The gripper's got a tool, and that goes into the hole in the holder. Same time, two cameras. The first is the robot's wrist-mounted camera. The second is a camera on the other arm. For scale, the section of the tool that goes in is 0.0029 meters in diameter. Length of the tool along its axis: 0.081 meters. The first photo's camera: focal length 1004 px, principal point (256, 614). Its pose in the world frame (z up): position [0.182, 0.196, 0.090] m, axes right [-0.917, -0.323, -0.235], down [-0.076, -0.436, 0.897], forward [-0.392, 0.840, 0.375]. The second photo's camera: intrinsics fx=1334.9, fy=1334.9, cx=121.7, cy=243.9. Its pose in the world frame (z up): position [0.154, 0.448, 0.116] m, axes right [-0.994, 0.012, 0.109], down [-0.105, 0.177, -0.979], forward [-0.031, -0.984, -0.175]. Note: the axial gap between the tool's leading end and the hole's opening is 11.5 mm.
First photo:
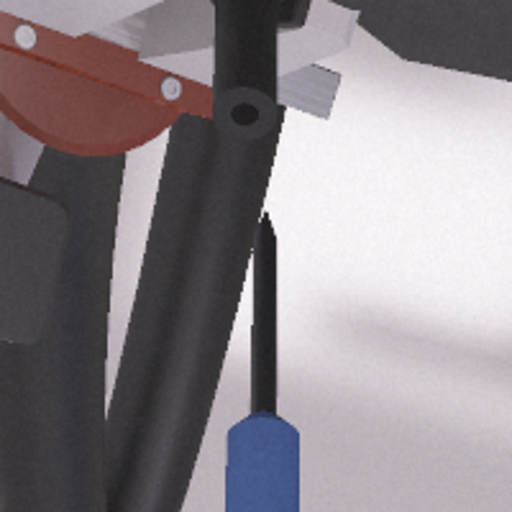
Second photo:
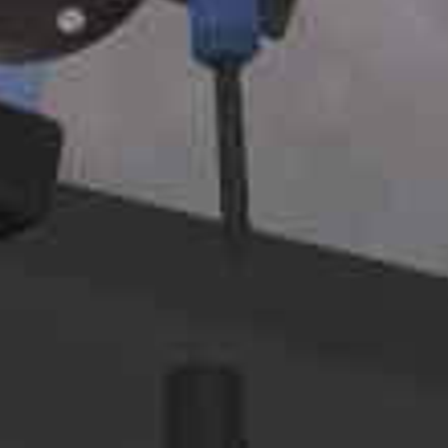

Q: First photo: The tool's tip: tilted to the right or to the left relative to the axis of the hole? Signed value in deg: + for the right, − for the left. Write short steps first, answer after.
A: Tip at (265, 211)
30 mm back along its center line: (263, 436)
If it were straight, that would be at (263, 436)
The difference has a component of 0.3 px to the left
At about 9.27 px/mm, that's 0.3 / 9.27 = 0.0 mm
Its back end leans asin(0.0 / 30) = 0° that way
Answer: 0
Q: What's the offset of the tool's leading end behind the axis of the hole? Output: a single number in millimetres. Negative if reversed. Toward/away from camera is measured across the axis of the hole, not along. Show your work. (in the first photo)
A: The first photo: tip at (265, 211), hole at (244, 114)
The second photo: tip at (238, 272), hole at (203, 380)
Let g be the gap along the axis, d the offset away from the first photo's camera, and s the offset to the right in the first photo
s ≈ 2.7 mm
In the first photo it looks 10.2 mm out along the axis: 0.7 g + 0.72 d - 0.01 s = 10.2
In the second photo it looks 10.8 mm out along the axis: 0.89 g + 0.39 d - 0.24 s = 10.8
Solving: g = 11.6 mm, d = 3.0 mm
Answer: 3.0
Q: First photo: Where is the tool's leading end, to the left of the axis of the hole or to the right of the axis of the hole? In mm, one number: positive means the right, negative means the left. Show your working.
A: Tip at (265, 211), hole at (244, 114)
Gap along the axis ≈ 11.5 mm
Pushed straight in, it lands at (266, 134)
Its miss has a component of 22.4 px to the right
Scale that way ≈ 8.32 px/mm
Offset = 22.4 / 8.32 = 2.7 mm
Answer: 2.7
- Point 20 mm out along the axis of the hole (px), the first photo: (241, 253)
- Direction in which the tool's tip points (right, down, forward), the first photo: [0.01, -0.94, 0.34]
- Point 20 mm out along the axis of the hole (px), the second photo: (198, 211)
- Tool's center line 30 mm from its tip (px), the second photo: (225, 48)
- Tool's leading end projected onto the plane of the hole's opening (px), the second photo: (243, 374)
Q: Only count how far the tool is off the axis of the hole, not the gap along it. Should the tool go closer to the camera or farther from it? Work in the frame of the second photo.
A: Farther
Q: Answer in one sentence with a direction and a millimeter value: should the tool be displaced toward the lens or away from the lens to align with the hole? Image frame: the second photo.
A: It should be displaced 1.1 mm away from the lens.
